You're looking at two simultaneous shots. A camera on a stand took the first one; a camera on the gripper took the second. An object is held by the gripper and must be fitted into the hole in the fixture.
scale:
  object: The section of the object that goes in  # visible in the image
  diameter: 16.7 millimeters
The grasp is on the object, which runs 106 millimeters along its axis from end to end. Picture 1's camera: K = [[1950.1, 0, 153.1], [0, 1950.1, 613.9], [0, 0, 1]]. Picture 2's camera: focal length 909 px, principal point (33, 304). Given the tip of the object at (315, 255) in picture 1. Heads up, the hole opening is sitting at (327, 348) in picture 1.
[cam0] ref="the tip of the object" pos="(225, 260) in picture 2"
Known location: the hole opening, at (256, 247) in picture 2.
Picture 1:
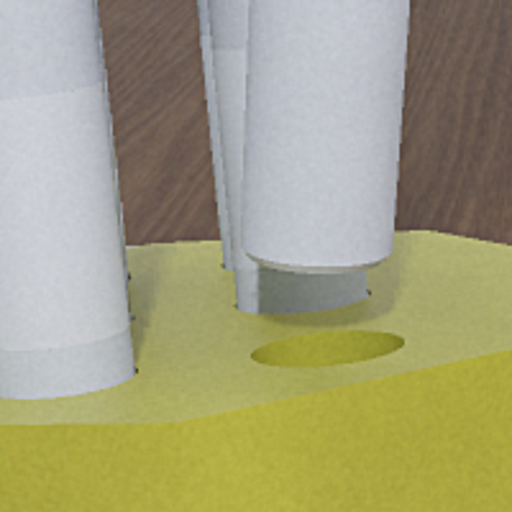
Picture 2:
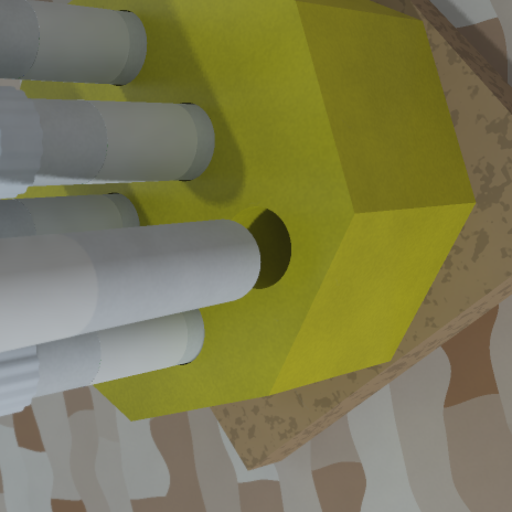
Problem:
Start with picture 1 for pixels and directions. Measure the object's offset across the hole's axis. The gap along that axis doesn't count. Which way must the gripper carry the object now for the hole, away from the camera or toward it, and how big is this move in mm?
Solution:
Away from the camera, 1.7 mm.

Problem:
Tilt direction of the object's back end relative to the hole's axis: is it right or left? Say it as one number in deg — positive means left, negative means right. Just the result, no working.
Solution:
-7.7

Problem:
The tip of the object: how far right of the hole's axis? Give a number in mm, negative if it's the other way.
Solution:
-0.5

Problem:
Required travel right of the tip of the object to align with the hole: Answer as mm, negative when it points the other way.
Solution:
0.5

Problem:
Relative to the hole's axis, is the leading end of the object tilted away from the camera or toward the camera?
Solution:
away
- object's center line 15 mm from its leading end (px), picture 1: (322, 117)
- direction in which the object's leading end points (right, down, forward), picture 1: [-0.02, 0.91, 0.42]
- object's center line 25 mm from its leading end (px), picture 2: (155, 271)
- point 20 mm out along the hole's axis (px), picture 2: (192, 255)
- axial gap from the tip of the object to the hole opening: 10.8 mm
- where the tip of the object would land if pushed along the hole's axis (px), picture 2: (258, 256)
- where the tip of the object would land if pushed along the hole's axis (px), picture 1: (323, 352)
